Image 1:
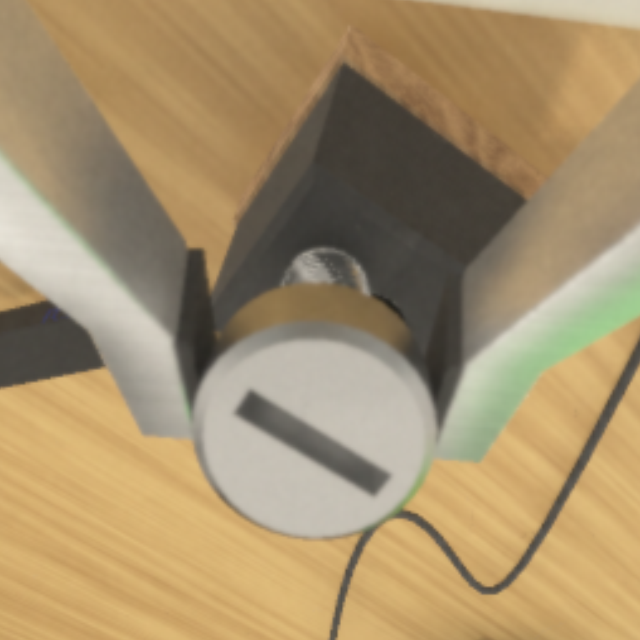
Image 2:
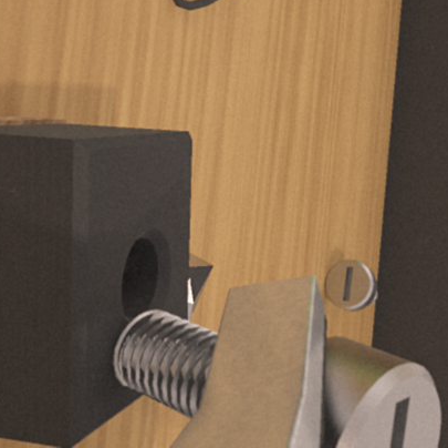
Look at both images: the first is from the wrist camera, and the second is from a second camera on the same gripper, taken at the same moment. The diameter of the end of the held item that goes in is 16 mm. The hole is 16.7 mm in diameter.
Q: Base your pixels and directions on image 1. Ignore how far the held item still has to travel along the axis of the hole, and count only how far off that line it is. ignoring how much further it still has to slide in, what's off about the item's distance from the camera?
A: it's too close

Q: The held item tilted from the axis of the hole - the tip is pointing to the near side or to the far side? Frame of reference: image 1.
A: far side

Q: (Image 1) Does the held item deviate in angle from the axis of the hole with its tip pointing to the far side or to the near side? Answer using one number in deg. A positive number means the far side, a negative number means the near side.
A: 23

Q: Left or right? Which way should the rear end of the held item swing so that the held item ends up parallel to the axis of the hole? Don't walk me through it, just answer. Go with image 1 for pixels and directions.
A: left

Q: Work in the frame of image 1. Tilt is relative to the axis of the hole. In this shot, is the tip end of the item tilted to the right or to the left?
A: It's tilted to the left.

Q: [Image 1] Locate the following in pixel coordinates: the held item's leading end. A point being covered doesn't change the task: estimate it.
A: (325, 290)

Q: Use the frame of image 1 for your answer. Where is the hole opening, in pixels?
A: (362, 332)

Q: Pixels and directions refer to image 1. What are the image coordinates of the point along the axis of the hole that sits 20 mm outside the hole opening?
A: (346, 408)

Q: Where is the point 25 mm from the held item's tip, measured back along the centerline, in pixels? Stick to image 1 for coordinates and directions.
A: (322, 341)

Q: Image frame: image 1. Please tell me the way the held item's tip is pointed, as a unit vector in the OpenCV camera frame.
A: [-0.04, -0.55, 0.83]

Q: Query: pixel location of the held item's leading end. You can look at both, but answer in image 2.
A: (144, 347)

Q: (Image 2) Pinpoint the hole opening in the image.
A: (147, 279)

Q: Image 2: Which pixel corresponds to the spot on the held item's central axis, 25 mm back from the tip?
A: (235, 389)

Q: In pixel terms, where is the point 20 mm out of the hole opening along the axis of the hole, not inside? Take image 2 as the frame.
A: (240, 289)

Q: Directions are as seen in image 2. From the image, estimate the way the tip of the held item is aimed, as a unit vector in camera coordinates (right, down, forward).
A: [-0.80, -0.18, 0.57]

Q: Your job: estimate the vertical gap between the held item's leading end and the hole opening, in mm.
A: 3.1

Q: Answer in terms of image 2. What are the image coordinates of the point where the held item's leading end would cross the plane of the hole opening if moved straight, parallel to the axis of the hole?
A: (130, 345)

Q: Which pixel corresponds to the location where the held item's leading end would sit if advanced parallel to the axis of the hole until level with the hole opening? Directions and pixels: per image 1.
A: (328, 279)
